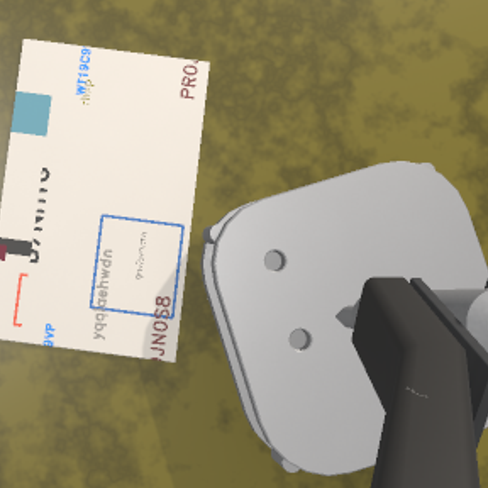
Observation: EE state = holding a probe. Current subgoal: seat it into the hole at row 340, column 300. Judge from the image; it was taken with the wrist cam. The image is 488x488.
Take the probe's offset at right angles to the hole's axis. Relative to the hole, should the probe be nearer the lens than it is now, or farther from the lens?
Nearer
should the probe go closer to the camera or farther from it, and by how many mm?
closer to the camera, 1 mm
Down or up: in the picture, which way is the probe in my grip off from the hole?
up
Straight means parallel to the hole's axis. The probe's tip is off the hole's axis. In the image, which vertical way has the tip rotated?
Down
